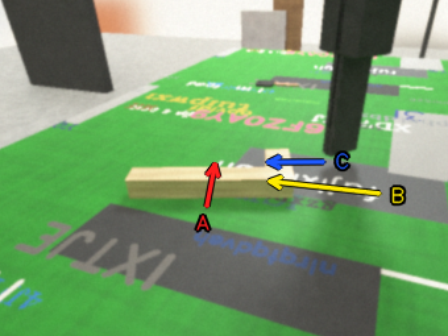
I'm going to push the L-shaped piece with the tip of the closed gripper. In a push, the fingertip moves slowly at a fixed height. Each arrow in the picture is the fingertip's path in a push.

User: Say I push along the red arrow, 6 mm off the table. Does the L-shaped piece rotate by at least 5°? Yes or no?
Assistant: Yes
